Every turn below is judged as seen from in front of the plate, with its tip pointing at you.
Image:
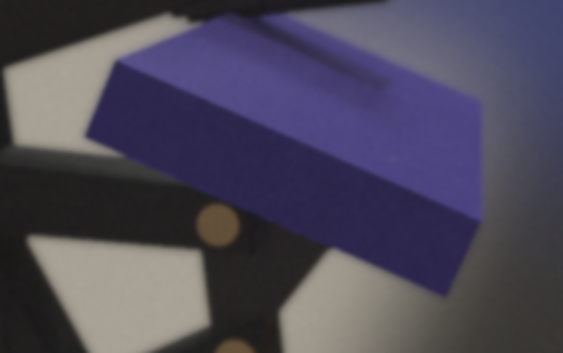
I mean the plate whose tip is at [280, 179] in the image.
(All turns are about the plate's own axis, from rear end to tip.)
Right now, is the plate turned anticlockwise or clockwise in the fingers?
Clockwise
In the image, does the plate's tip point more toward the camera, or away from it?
Toward
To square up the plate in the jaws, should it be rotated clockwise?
No
